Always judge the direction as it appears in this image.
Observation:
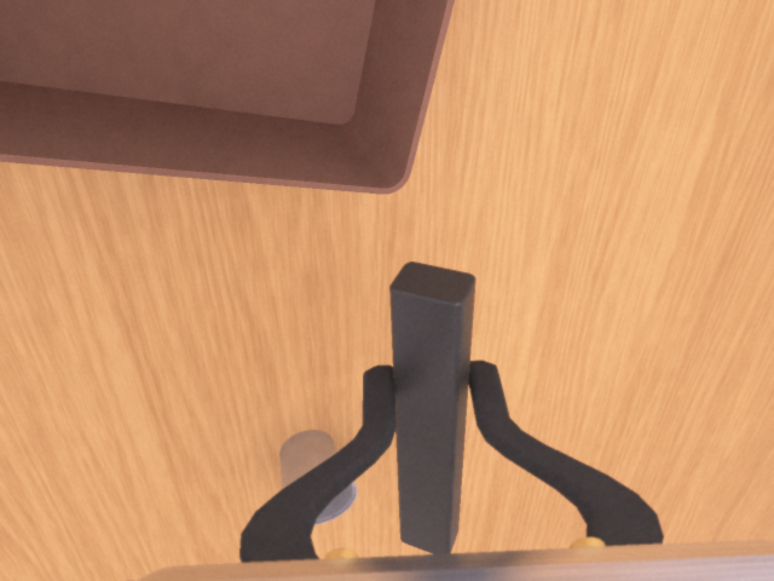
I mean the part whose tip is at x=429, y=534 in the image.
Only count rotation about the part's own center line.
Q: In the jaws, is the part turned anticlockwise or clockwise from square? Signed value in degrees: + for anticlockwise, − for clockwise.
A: -24
